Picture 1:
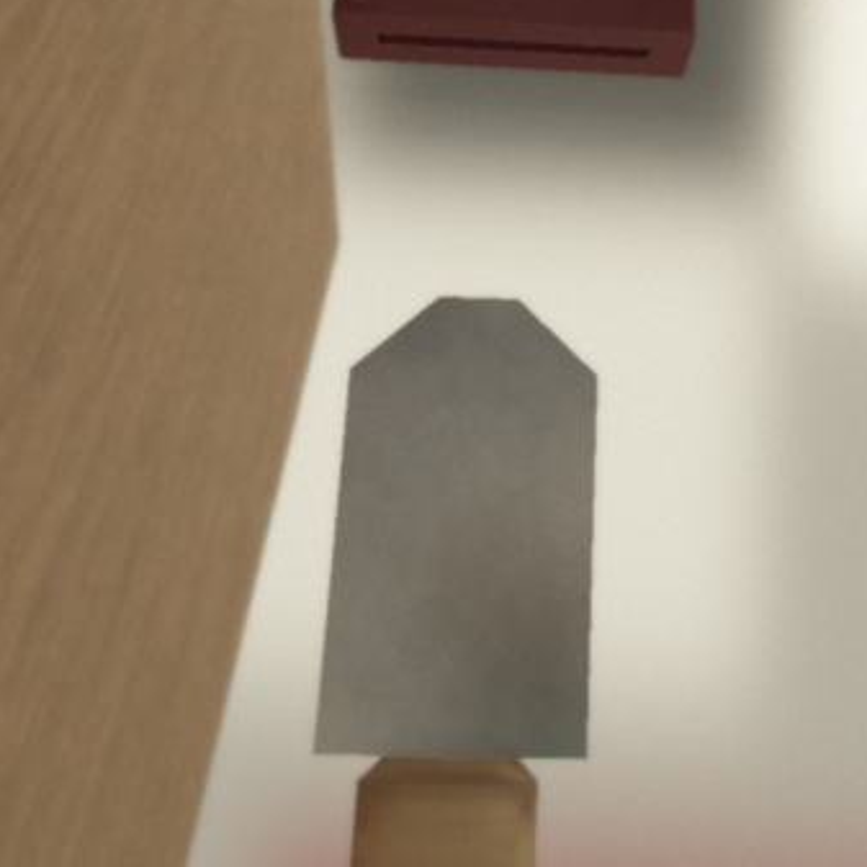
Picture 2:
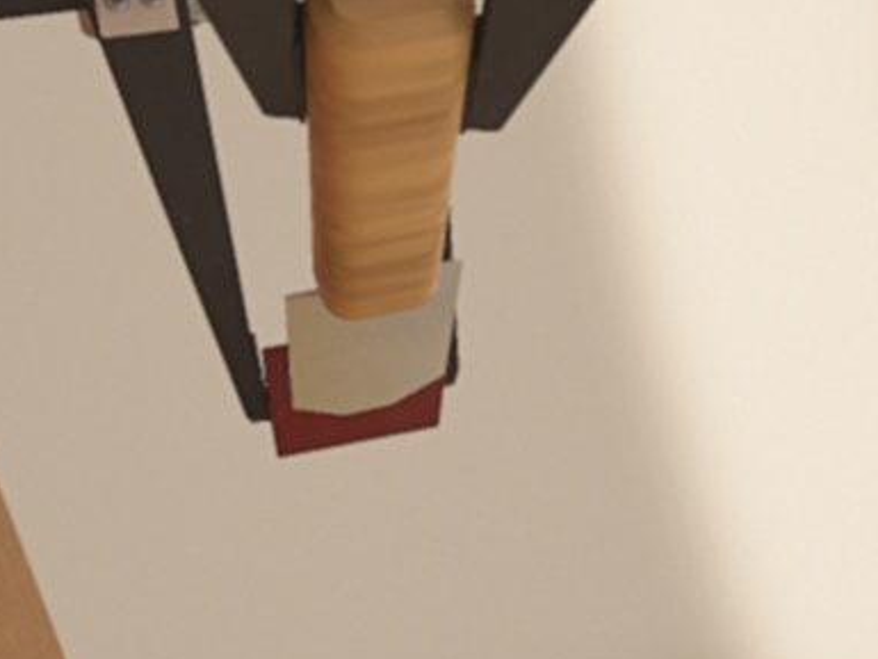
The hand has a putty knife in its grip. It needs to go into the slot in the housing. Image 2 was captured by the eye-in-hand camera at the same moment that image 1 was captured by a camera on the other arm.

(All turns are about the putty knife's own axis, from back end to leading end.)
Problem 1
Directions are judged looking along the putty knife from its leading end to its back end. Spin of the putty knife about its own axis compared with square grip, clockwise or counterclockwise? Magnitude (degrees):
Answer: clockwise, 17.0°
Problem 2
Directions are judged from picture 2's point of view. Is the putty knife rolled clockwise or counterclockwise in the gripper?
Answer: counterclockwise
